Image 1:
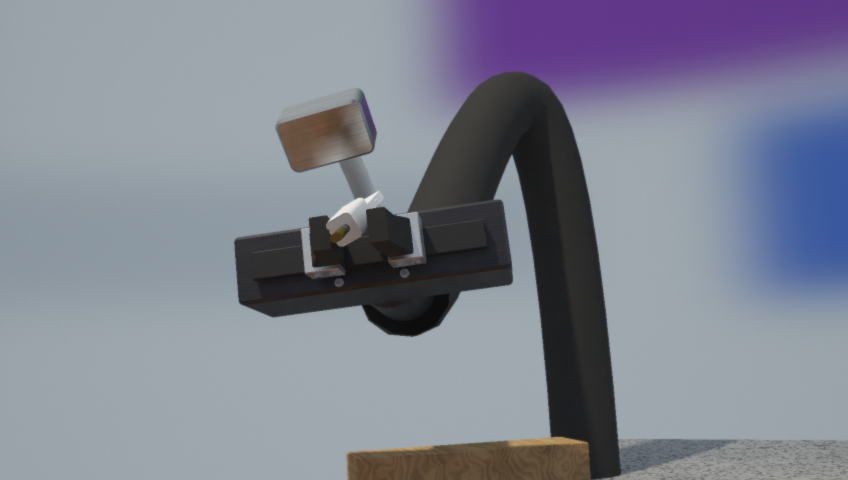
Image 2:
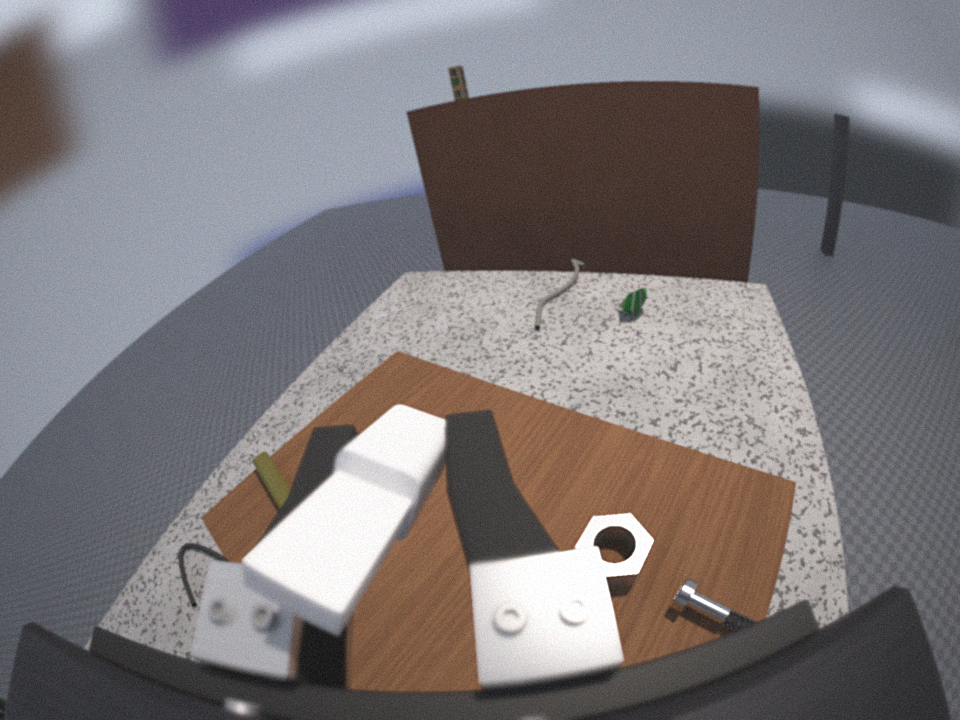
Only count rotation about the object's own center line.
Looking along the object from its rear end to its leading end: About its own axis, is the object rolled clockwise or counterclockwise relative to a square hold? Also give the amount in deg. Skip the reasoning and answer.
Clockwise, 23°
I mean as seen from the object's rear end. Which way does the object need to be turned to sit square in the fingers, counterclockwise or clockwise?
Counterclockwise
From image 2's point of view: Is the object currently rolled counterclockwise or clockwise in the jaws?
Clockwise
